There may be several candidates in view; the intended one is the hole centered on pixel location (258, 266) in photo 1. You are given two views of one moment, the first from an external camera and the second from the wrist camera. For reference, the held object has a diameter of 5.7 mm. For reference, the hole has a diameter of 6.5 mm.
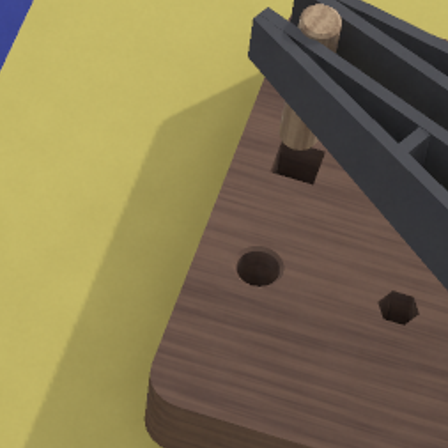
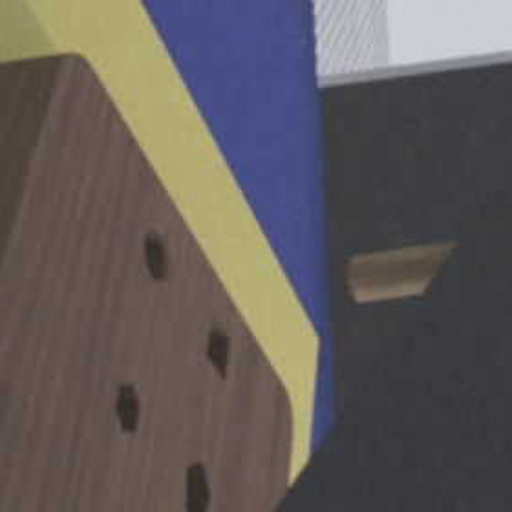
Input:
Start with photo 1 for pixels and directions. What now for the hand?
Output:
Swing the held object's back end 5° further from the camera, pivoting on its leading end. Shift the held object 2.7 mm to the left and 7.6 mm nearer to the camera. Then push it straight in.
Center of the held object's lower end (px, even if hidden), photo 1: (298, 135)
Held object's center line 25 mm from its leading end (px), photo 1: (318, 33)
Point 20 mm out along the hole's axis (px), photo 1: (271, 182)
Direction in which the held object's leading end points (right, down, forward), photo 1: [-0.09, 0.54, 0.84]
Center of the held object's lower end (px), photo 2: (353, 279)
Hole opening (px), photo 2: (157, 253)
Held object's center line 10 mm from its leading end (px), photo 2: (431, 267)
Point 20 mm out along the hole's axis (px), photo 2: (319, 233)
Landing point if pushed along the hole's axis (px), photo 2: (180, 300)
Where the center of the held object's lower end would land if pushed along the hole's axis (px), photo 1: (283, 229)
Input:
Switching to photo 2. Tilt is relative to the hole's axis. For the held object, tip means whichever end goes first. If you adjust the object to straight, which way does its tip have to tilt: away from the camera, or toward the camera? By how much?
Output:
Toward the camera, 5 degrees
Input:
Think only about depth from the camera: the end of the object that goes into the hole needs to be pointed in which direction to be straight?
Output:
Toward the camera
